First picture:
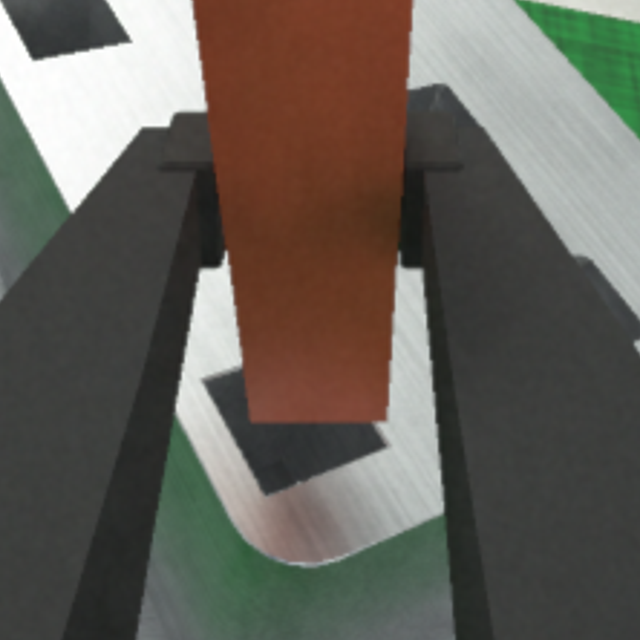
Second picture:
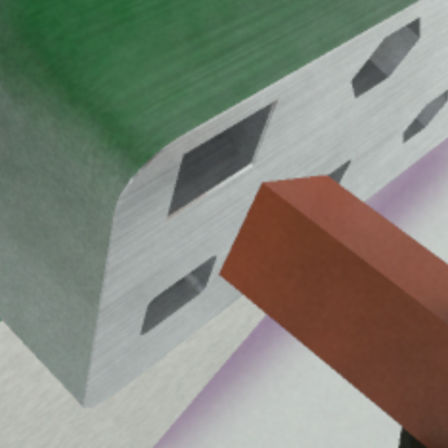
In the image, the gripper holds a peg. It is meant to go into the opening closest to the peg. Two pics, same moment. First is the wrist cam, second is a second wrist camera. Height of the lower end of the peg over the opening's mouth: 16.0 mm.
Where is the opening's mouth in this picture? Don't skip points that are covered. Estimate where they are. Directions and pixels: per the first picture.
[295, 412]
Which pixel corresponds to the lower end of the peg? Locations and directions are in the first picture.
[319, 361]
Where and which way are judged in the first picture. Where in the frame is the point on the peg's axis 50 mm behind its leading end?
[312, 163]
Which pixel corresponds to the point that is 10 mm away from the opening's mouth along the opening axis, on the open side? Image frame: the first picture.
[307, 376]
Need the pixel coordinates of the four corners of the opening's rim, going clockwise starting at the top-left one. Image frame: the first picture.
[203, 380], [321, 339], [388, 445], [266, 494]
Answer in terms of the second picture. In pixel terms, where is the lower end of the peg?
[274, 222]
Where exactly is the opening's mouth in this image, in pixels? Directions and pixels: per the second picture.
[221, 160]
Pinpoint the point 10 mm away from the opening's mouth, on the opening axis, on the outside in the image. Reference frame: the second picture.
[258, 196]
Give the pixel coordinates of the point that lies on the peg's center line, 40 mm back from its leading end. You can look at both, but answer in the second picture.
[438, 350]
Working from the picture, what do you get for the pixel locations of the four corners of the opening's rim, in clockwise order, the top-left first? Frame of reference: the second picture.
[184, 154], [276, 101], [252, 165], [168, 219]
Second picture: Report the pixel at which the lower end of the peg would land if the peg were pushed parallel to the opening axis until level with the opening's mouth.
[216, 164]
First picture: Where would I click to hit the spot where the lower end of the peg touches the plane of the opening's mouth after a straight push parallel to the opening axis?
[300, 419]
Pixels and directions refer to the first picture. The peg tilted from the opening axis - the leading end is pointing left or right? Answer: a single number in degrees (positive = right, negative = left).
9
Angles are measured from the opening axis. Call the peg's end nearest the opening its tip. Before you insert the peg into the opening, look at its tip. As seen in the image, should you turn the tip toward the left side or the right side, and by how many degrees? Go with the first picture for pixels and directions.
The left side, 9 degrees
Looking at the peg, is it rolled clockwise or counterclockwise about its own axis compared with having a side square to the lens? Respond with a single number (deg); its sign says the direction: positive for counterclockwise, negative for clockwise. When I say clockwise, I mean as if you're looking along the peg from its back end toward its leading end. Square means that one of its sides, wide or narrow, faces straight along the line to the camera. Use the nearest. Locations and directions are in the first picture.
-3
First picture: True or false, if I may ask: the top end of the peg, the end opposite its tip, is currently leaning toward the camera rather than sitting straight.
True
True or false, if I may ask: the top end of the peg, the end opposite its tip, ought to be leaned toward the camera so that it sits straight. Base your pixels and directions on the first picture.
False
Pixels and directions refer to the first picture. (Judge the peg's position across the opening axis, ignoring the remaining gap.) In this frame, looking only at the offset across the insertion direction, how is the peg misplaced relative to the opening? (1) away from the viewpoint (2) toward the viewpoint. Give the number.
2
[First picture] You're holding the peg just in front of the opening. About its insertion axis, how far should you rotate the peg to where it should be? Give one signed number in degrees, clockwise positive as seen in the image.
-29°
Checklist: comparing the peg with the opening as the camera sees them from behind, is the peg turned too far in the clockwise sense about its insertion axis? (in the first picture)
Yes
